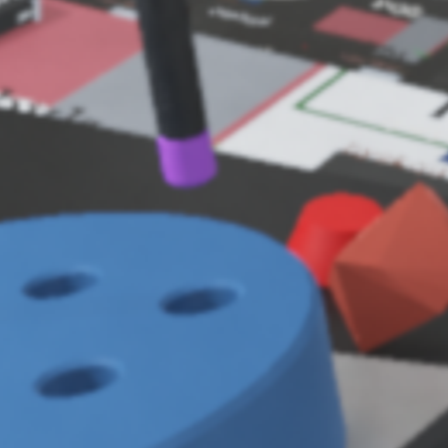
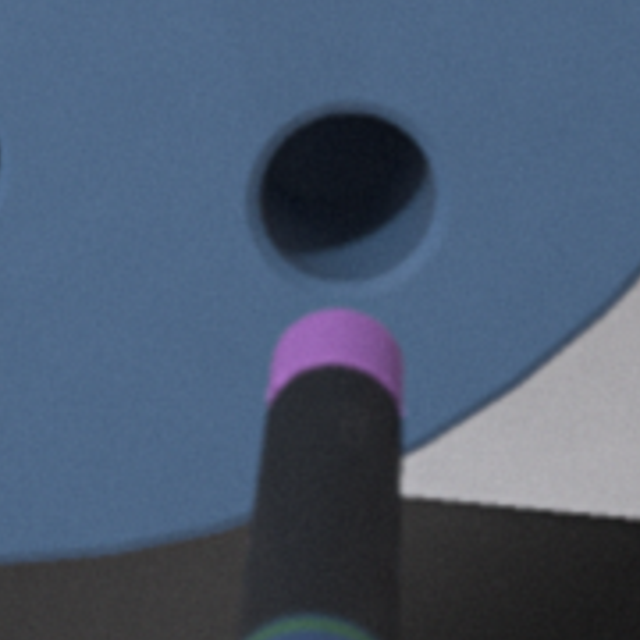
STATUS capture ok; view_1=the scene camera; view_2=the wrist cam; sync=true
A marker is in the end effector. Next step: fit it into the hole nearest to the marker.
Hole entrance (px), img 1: (201, 297)
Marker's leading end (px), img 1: (191, 177)
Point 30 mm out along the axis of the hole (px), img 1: (174, 174)
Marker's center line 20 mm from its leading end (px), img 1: (176, 94)
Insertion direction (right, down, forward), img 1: [0.16, 0.89, 0.42]
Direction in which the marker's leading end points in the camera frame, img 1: [0.11, 0.83, 0.55]
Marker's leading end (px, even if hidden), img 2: (338, 364)
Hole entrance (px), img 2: (348, 201)
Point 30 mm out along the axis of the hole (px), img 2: (374, 290)
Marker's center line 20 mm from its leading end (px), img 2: (330, 473)
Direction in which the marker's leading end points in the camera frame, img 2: [0.15, -0.45, 0.88]
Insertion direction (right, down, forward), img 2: [0.05, -0.35, 0.94]
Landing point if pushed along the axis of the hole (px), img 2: (317, 265)
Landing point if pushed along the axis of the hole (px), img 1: (218, 303)
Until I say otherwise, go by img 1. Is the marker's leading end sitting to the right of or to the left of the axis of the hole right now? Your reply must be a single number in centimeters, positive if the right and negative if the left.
0.35
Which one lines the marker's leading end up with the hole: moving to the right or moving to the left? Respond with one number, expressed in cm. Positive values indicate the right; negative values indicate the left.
-0.35
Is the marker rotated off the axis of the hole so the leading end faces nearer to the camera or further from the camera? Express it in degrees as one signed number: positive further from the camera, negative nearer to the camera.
8
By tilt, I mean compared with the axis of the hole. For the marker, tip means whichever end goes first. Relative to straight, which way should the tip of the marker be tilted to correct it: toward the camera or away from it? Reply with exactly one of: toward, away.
toward
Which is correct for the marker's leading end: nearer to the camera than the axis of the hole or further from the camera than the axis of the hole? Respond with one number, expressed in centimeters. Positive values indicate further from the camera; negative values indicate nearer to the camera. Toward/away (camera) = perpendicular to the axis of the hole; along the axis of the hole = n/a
-0.62
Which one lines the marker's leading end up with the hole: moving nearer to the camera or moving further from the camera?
Further
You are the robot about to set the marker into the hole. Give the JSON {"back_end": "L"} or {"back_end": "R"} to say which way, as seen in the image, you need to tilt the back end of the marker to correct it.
{"back_end": "L"}
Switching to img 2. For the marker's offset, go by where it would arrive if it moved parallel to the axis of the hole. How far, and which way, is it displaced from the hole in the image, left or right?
4.5 mm left
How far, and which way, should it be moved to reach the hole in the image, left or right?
4.5 mm right
